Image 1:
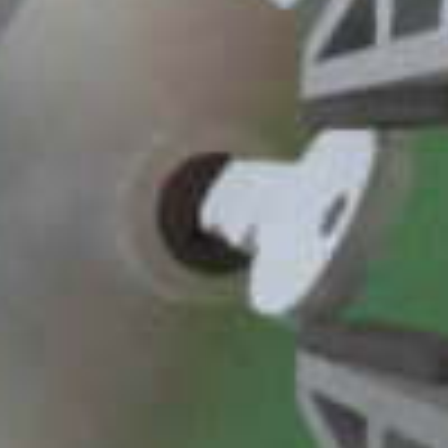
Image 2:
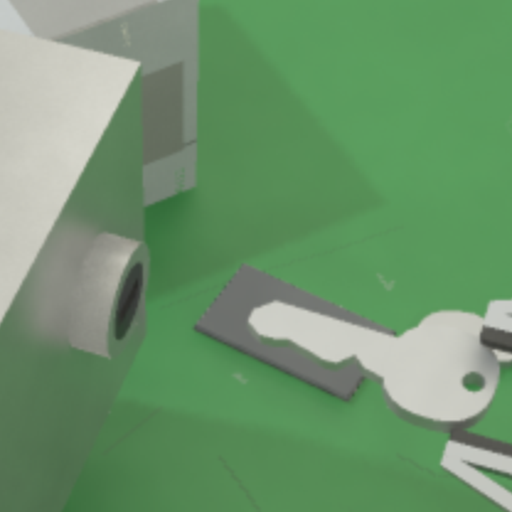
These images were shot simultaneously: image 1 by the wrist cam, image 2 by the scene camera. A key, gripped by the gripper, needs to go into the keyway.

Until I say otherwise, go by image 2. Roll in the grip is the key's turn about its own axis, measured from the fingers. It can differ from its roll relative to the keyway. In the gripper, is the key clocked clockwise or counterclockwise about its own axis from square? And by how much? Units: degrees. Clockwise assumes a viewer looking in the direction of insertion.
25° clockwise
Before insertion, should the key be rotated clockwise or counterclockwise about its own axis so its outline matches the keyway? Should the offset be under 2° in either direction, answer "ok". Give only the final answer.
clockwise
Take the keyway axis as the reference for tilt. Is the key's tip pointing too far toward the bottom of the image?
No
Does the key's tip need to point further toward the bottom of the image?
Yes
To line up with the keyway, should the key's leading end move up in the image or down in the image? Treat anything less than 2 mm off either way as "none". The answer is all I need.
down
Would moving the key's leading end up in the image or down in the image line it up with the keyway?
down
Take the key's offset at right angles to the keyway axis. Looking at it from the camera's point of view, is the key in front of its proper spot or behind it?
front
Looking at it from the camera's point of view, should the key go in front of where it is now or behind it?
behind
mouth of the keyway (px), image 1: (216, 214)
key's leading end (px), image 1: (218, 203)
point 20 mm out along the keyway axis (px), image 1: (273, 218)
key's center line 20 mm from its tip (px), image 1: (278, 212)
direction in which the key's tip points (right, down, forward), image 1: [-0.28, -0.06, 0.96]
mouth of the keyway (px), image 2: (128, 301)
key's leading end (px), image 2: (250, 320)
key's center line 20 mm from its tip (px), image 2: (360, 353)
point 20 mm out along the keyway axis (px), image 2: (233, 330)
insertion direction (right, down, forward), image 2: [-0.93, -0.28, 0.25]
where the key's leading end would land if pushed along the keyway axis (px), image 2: (123, 285)
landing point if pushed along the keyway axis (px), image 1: (156, 200)
